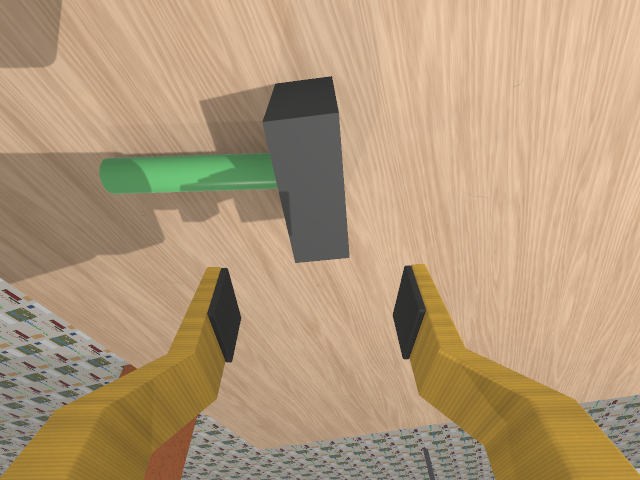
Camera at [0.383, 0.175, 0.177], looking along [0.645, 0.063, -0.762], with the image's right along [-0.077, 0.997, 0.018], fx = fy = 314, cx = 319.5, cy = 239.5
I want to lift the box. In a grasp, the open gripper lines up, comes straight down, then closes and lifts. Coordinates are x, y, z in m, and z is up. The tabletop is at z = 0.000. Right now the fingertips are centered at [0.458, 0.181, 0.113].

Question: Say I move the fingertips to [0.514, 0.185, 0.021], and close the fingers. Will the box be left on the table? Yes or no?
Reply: Yes

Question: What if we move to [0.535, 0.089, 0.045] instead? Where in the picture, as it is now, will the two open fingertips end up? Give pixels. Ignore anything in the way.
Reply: [116, 284] and [198, 282]

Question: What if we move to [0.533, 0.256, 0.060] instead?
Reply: [389, 311] and [471, 309]
